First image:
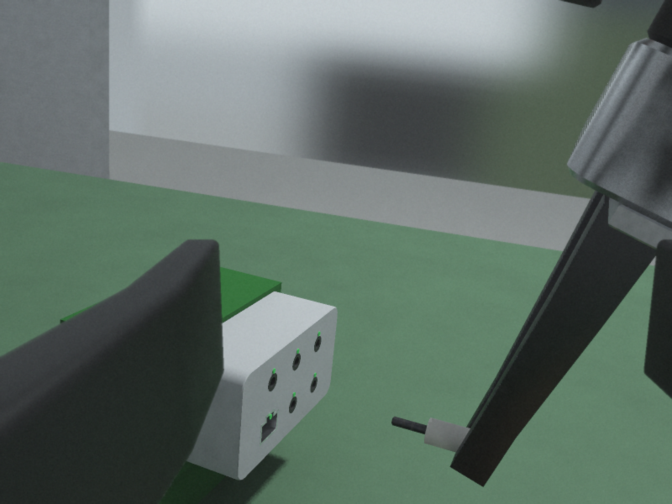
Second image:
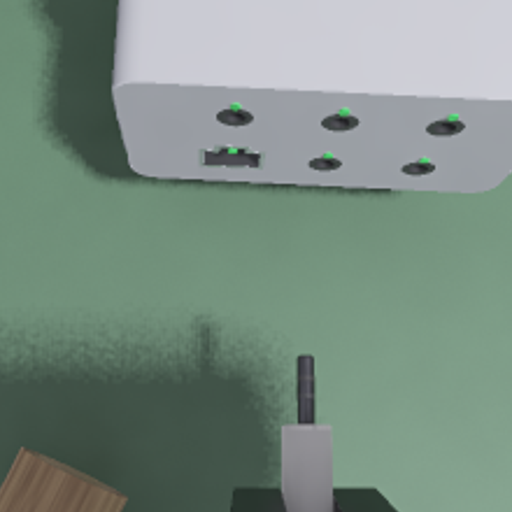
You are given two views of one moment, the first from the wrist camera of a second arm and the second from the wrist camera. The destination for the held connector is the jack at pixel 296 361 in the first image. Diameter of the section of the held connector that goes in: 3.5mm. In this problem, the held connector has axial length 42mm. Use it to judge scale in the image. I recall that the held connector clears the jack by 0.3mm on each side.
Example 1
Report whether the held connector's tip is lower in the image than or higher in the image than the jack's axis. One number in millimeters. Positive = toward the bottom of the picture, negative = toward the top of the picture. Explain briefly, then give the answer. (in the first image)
Tip at x=392, y=420, jack at x=296, y=361
Gap along the axis ≈ 44.1 mm
Pushed straight in, it lands at x=290, y=389
Its miss has a component of 27.9 px toward the bottom of the picture
Scale that way ≈ 2.5 px/mm
Offset = 27.9 / 2.5 = 11.2 mm
So: 11.2

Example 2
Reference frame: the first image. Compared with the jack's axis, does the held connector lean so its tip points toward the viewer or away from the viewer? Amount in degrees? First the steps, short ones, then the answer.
If it were straight, the held connector would be seen about 77° from end-on
It's seen about 79° from end-on
Its back end leans 79 - 77 = 2° away from the viewer, so its tip points toward the viewer
So: toward, 2°
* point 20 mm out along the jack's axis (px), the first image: x=341, y=375
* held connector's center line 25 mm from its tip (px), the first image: x=456, y=438
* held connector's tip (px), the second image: x=305, y=355
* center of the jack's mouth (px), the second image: x=340, y=122
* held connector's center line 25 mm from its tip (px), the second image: x=307, y=482
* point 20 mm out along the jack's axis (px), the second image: x=337, y=222
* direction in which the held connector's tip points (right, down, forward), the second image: [0.00, -0.99, 0.14]
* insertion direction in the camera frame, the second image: [0.05, -0.99, 0.14]
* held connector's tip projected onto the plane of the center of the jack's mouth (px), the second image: x=312, y=145

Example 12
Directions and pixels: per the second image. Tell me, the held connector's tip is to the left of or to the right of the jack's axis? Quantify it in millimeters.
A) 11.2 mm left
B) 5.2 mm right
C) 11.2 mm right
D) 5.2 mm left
D

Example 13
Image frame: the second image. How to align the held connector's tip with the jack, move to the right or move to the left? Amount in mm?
right, 5.2 mm
